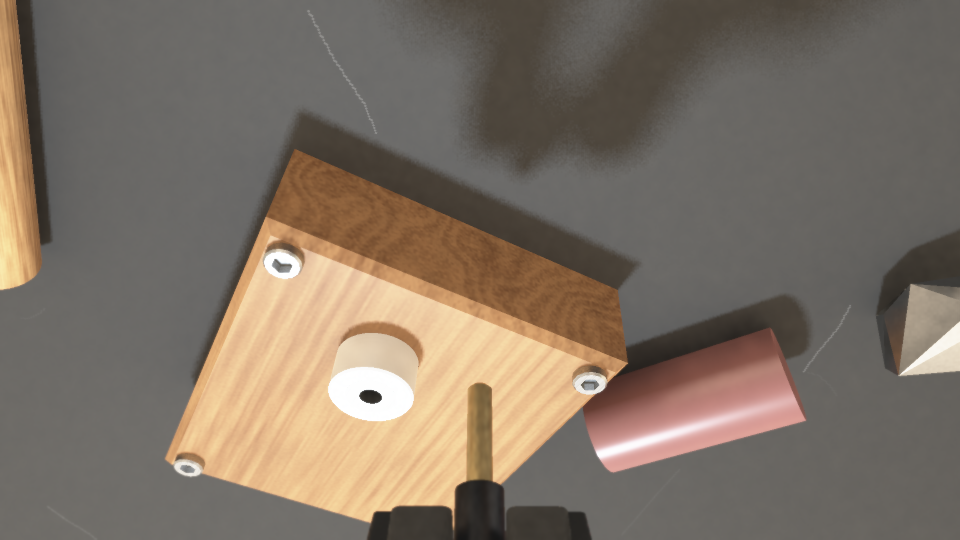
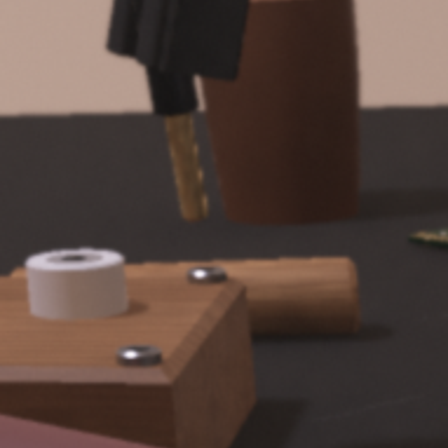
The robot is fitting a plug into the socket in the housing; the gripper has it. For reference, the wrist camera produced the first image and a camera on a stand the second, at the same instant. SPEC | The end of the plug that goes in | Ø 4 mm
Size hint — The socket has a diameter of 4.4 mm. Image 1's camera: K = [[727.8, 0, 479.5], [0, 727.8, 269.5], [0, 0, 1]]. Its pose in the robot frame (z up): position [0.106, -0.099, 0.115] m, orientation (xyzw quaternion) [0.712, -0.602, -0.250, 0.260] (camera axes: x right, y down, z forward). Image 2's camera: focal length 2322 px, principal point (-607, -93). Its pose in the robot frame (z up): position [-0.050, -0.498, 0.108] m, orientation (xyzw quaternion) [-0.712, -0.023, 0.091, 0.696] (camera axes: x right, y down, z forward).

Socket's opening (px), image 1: (370, 396)
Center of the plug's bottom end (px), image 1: (479, 387)
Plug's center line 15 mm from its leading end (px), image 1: (479, 471)
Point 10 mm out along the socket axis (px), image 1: (362, 441)
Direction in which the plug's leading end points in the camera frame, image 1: [0.00, -0.74, 0.67]
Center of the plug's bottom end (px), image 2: (196, 219)
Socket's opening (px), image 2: (74, 258)
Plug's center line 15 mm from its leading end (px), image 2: (179, 128)
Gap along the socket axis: 8.5 mm
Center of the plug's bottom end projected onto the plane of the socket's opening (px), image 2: (201, 271)
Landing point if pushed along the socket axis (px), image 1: (482, 348)

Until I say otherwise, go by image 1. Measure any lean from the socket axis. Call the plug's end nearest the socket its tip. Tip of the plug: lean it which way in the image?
Right

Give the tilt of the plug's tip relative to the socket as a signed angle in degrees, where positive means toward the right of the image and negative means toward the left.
-3°

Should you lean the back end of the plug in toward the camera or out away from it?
toward

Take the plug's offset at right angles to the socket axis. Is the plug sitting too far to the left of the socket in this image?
No

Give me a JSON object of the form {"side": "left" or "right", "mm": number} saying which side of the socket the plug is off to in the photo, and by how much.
{"side": "right", "mm": 18.7}

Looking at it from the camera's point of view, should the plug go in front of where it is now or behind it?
behind

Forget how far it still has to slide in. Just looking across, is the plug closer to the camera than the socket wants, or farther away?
closer

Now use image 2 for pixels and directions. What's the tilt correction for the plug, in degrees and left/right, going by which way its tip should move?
5° left

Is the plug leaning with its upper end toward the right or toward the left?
Its upper end is leaning toward the left.
